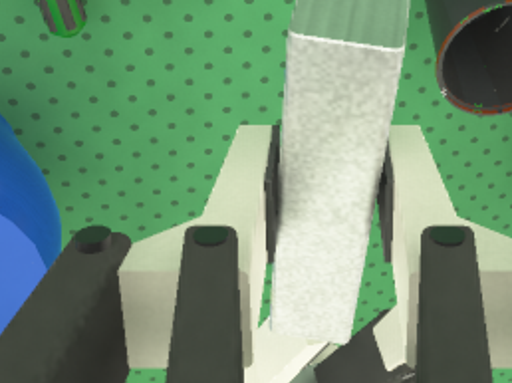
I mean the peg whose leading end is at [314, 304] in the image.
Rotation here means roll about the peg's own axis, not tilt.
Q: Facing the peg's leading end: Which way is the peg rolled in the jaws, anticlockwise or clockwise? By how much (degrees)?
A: 8° anticlockwise
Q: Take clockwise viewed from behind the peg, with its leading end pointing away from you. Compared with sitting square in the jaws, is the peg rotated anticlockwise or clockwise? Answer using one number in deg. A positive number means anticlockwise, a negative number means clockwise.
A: -8
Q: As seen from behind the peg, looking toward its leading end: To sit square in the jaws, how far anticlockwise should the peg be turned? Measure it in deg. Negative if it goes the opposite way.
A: +8
